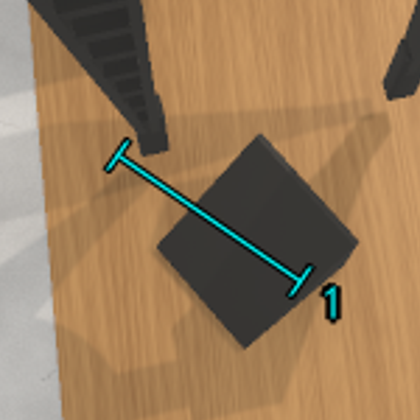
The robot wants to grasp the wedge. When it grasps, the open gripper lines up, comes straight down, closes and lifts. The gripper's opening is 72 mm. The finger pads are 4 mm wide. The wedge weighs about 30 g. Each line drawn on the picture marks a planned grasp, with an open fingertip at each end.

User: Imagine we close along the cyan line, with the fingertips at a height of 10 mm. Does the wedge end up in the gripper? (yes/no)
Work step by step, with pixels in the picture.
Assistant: Open fingertips: [117, 155] and [300, 281]
Way in: a finger hits the wedge at [323, 274].
Answer: no
